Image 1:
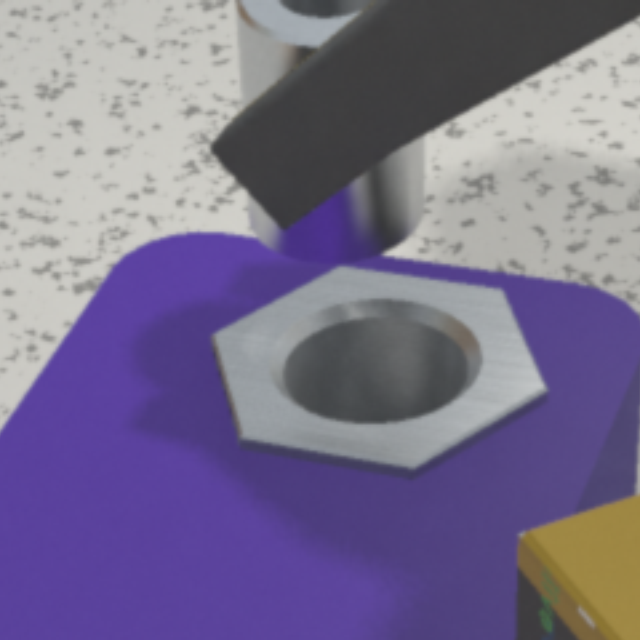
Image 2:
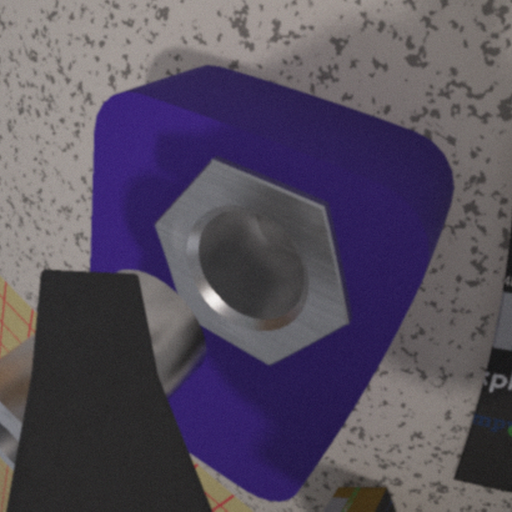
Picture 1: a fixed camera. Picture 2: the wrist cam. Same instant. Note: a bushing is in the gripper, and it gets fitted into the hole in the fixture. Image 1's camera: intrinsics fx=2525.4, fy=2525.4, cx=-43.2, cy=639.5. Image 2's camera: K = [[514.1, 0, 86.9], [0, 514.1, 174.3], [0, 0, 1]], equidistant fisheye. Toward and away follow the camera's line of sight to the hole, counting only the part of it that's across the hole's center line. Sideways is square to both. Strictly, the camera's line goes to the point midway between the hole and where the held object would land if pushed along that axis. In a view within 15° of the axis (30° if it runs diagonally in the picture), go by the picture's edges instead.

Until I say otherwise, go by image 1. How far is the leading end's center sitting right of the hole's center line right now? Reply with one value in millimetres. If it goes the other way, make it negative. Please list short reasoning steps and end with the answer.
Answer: Leading end at [335, 209], hole at [374, 359]
Gap along the axis ≈ 20.9 mm
Pushed straight in, it lands at [340, 357]
Its miss has a component of 34.4 px left
Scale that way ≈ 8.45 px/mm
Offset = 34.4 / 8.45 = 4.1 mm
Answer: -4.1

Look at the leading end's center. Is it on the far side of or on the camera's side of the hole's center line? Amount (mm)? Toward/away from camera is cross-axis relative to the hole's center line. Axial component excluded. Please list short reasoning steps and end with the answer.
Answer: Image 1: leading end at [335, 209], hole at [374, 359]
Image 2: leading end at [152, 324], hole at [244, 271]
Let g be the gap along the axis, d the offset away from image 1's camera, and s the offset to the right in image 1
s ≈ -4.1 mm
In image 1 it looks 17.3 mm out along the axis: 0.81 g + 0.59 d = 17.3
In image 2 it looks 15.9 mm out along the axis: 0.68 g - 0.52 d - 0.52 s = 15.9
Solving: g = 20.8 mm, d = 0.7 mm
Answer: Far side, 0.7 mm

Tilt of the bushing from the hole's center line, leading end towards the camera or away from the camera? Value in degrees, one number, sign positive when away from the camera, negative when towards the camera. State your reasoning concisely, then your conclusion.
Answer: Leading end at [335, 209]
20 mm back along its center line: [331, 60]
If it were straight, that would be at [331, 53]
The difference has a component of 6.6 px towards the camera
At about 4.62 px/mm, that's 6.6 / 4.62 = 1.4 mm
Its tail end leans asin(1.4 / 20) = 4° that way, so its leading end points away from the camera
Answer: 4

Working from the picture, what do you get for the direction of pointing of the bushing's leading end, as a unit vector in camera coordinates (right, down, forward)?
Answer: [0.13, 0.69, 0.71]

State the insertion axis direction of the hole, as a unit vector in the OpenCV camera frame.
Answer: [0.13, 0.74, 0.66]

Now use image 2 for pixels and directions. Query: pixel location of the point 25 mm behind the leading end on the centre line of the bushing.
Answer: [32, 427]

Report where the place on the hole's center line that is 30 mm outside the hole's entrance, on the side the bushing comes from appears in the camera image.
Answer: [133, 368]

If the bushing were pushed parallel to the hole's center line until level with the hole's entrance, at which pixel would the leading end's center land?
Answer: [224, 264]

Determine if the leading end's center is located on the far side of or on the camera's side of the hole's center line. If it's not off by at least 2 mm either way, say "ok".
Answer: Far side

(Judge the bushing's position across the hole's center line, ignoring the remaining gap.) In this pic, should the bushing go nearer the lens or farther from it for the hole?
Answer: Nearer
